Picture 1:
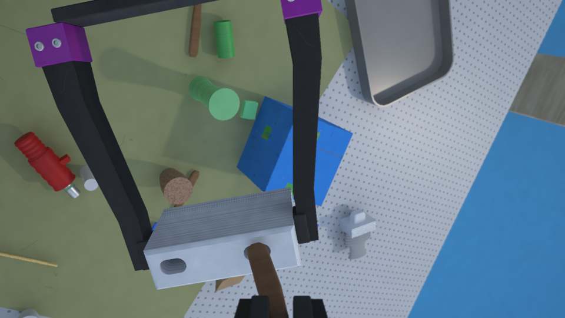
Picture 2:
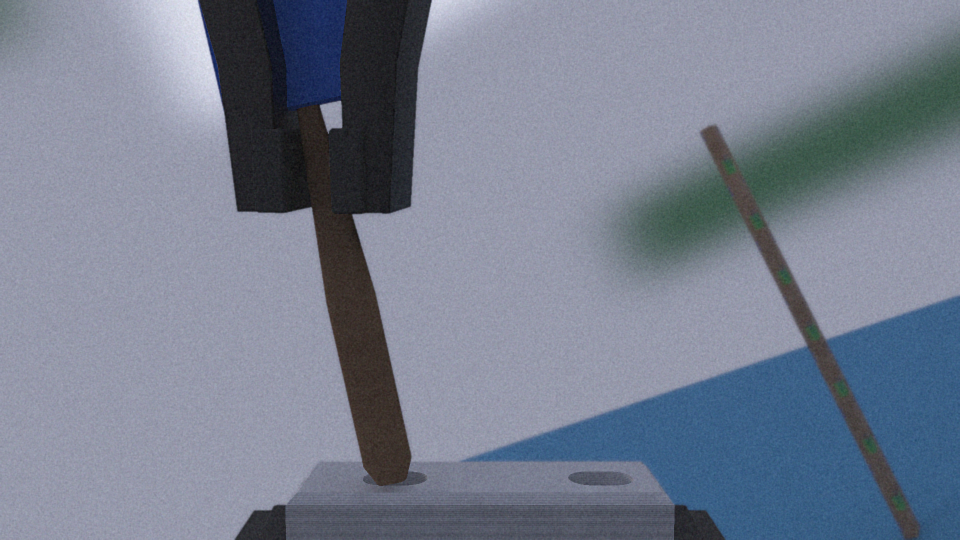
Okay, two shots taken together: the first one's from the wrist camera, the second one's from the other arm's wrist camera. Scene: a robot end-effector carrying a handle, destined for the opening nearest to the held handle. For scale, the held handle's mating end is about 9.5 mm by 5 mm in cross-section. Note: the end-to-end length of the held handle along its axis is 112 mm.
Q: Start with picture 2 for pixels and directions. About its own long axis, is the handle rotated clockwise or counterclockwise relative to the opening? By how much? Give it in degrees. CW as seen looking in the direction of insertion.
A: 1° clockwise
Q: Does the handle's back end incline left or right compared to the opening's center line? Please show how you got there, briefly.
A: Leading end at (392, 481)
50 mm back along its center line: (334, 225)
If it were straight, that would be at (390, 219)
The difference has a component of 55.5 px left
At about 5.42 px/mm, that's 55.5 / 5.42 = 10.2 mm
Its back end leans asin(10.2 / 50) = 12° that way, so its leading end points right
=> Left
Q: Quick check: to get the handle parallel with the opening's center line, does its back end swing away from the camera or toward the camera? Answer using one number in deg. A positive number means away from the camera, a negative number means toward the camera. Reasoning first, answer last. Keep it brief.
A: If it were straight, the handle would be seen about 71° from end-on
It's seen about 70° from end-on
Its back end leans 71 - 70 = 1° toward the camera, so its leading end points away from the camera
=> 1
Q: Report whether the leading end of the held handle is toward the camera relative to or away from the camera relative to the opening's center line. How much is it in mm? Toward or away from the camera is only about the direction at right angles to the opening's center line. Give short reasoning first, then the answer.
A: Picture 2: leading end at (392, 481), opening at (395, 478)
Picture 1: leading end at (255, 245), opening at (257, 252)
Let g be the gap along the axis, d the offset away from picture 2's camera, and s the offset to the right in picture 2
s ≈ -0.6 mm
In picture 2 it looks -0.5 mm out along the axis: 0.95 g + 0.32 d = -0.5
In picture 1 it looks -2.8 mm out along the axis: 0.55 g + 0.78 d + 0.31 s = -2.8
Solving: g = 0.8 mm, d = -3.9 mm
=> 3.9 mm toward
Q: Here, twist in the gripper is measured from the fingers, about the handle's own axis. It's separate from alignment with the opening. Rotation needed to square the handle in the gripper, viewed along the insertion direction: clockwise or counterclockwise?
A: Clockwise
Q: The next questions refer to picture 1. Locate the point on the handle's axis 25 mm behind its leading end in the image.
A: (264, 274)
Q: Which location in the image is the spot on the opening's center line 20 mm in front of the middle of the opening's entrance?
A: (255, 278)
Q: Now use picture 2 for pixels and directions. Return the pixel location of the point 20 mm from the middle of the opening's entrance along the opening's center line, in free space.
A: (394, 377)
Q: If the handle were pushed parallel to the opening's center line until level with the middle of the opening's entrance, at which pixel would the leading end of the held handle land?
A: (392, 485)
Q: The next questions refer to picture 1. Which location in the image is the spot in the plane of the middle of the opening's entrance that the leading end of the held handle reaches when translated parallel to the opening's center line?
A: (255, 245)
